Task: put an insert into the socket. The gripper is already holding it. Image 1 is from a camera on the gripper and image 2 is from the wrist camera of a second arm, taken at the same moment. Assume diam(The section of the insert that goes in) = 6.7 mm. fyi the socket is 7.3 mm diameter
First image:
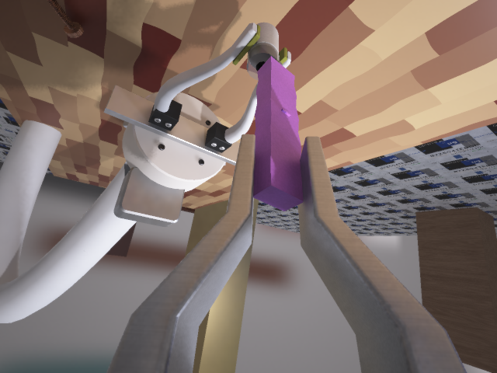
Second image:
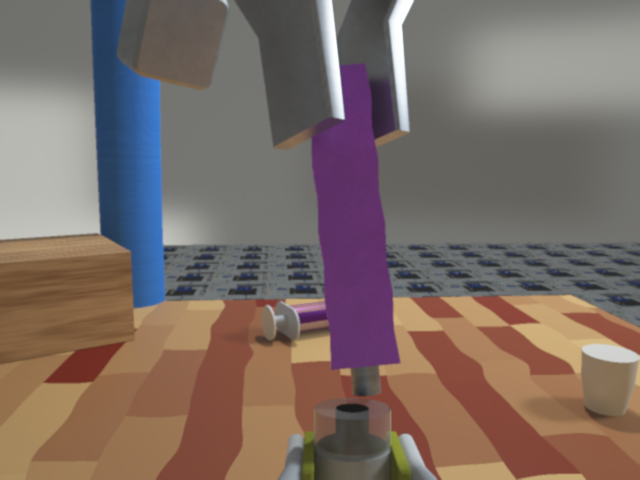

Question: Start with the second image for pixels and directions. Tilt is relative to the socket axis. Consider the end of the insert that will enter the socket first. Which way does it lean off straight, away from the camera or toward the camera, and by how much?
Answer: Toward the camera, 6°

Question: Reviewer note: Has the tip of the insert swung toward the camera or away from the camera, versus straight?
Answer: The tip has swung 6° toward the camera.

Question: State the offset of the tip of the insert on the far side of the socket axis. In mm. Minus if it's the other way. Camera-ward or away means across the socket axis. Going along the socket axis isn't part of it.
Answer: 6.1

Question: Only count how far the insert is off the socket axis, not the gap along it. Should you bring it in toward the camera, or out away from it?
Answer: In toward the camera

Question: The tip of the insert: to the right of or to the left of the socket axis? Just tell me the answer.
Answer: right

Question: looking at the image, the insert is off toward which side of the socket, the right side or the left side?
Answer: the right side
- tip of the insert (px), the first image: (275, 66)
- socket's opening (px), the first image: (262, 67)
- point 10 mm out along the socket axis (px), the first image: (262, 81)
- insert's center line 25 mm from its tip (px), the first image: (276, 96)
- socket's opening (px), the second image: (352, 407)
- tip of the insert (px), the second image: (367, 393)
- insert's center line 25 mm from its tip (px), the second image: (356, 286)
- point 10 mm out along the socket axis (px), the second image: (352, 362)
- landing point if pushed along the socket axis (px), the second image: (367, 400)
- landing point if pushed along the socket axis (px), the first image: (275, 64)
